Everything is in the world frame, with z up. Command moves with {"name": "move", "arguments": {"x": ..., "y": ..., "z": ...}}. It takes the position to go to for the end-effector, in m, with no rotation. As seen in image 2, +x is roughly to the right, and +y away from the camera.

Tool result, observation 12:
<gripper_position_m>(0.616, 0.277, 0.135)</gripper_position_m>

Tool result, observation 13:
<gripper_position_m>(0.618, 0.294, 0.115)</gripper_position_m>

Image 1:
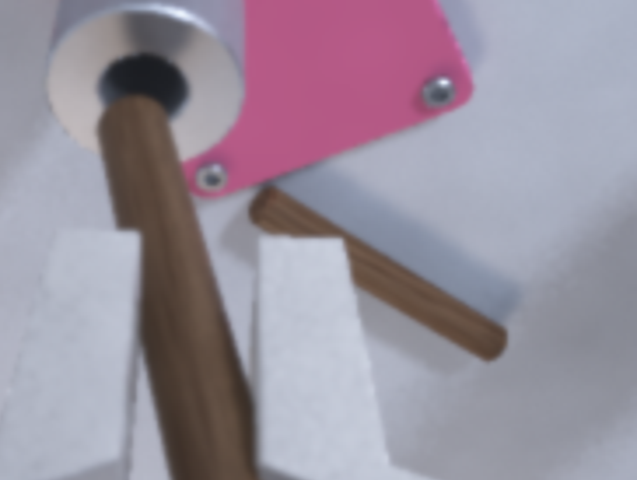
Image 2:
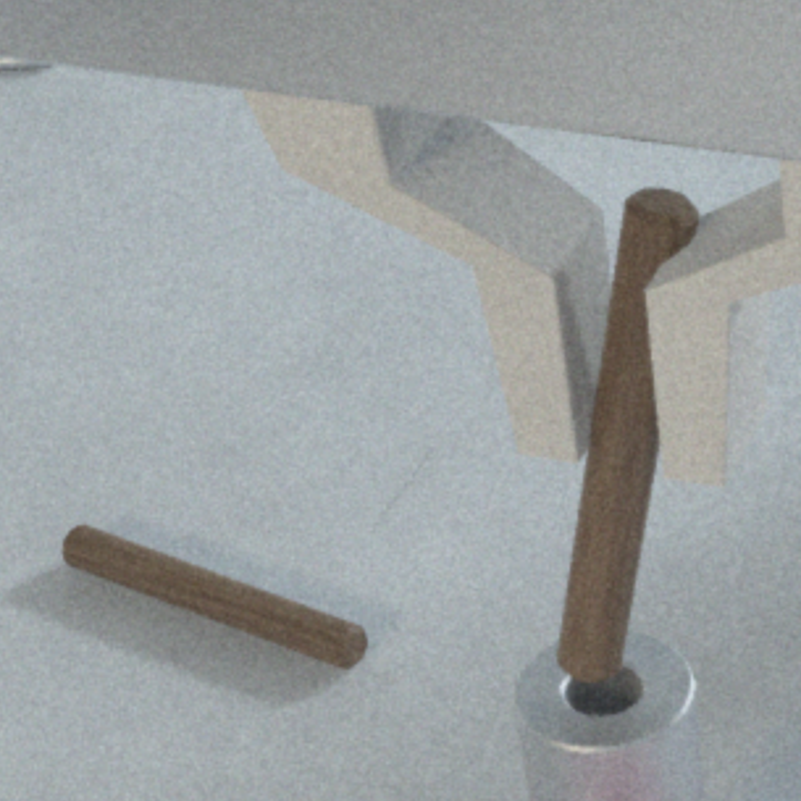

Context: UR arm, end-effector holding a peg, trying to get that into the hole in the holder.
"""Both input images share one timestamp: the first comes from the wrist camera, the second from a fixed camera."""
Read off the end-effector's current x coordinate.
0.618
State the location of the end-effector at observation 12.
(0.616, 0.277, 0.135)
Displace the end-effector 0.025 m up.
{"name": "move", "arguments": {"x": 0.618, "y": 0.294, "z": 0.140}}
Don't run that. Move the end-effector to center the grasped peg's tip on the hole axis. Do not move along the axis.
{"name": "move", "arguments": {"x": 0.619, "y": 0.295, "z": 0.115}}
